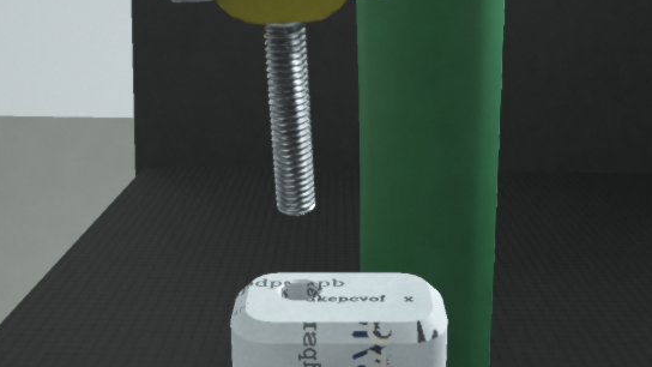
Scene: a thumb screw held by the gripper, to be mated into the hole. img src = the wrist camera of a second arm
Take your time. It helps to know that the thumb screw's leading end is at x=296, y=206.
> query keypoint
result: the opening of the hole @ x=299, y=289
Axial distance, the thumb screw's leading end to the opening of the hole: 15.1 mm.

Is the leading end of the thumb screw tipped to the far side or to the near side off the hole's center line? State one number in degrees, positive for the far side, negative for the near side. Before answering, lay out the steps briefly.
If it were straight, the thumb screw would be seen about 68° from end-on
It's seen about 60° from end-on
Its tail end leans 68 - 60 = 8° to the near side, so its leading end points to the far side
Answer: 8
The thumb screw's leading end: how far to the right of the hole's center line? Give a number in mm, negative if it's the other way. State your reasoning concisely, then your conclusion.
Leading end at x=296, y=206, hole at x=299, y=289
Gap along the axis ≈ 15.1 mm
Pushed straight in, it lands at x=297, y=312
Its miss has a component of 2.3 px left
Scale that way ≈ 7.36 px/mm
Offset = 2.3 / 7.36 = 0.3 mm
Answer: -0.3
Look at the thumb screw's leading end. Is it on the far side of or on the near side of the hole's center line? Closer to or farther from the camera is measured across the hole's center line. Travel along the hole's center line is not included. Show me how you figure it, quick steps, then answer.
Leading end at x=296, y=206, hole at x=299, y=289
Gap along the axis ≈ 15.1 mm
Pushed straight in, it lands at x=297, y=312
Its miss has a component of 23.0 px to the near side
Scale that way ≈ 3.57 px/mm
Offset = 23.0 / 3.57 = 6.4 mm
Answer: Near side
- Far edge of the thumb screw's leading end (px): x=295, y=196
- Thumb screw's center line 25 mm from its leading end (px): x=284, y=18
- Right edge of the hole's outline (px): x=319, y=289
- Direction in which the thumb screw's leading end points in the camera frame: [0.04, 0.92, 0.39]
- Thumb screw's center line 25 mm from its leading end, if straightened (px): x=293, y=11
